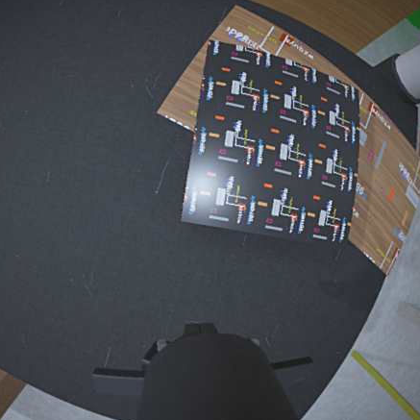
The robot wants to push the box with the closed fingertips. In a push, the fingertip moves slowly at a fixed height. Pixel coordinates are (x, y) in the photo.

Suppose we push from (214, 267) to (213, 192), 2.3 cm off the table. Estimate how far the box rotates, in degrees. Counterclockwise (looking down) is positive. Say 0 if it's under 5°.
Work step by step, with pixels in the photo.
In the photo, it goes mostly up.
The center of mass is at (277, 146).
The push's line passes left of the center of mass.
Pushing up, left of the center of mass, turns it clockwise.
Answer: -11
